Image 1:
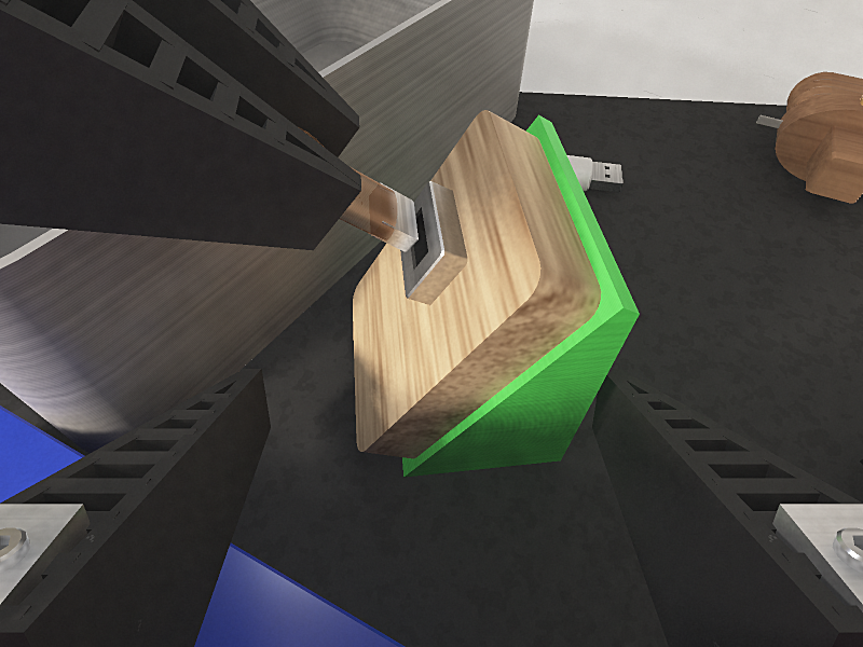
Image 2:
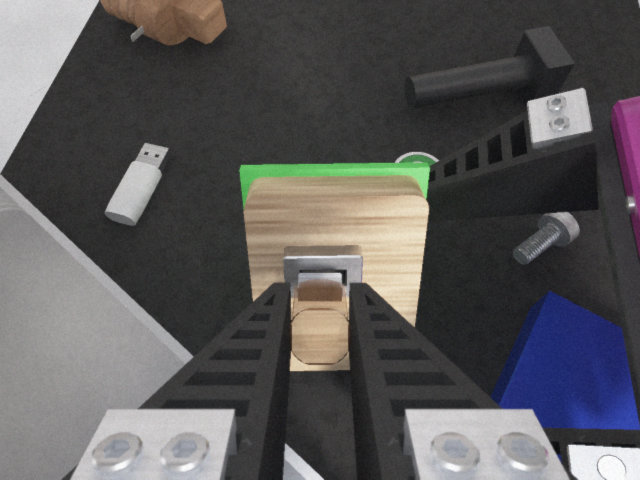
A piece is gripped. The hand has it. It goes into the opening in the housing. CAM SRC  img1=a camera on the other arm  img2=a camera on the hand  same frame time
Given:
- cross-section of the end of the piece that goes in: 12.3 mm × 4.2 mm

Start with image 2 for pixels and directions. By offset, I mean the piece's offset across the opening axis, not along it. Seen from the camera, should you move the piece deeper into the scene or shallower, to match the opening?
Deeper

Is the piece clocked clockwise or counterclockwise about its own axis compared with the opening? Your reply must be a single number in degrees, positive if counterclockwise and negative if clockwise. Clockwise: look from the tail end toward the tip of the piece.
-1

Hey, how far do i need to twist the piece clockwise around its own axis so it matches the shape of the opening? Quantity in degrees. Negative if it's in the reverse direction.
-1

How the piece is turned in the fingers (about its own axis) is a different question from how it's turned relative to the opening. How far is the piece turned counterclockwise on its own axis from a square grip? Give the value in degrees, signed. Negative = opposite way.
0

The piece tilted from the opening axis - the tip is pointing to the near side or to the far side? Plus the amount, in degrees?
Far side, 7°
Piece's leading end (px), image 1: (410, 226)
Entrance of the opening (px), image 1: (417, 237)
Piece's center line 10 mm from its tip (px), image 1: (371, 206)
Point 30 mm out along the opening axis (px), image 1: (281, 187)
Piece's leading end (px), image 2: (319, 279)
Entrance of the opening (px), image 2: (323, 278)
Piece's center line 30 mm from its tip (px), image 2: (319, 341)
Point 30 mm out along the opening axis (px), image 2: (325, 350)
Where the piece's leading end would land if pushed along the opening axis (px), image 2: (319, 274)
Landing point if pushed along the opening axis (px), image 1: (420, 230)
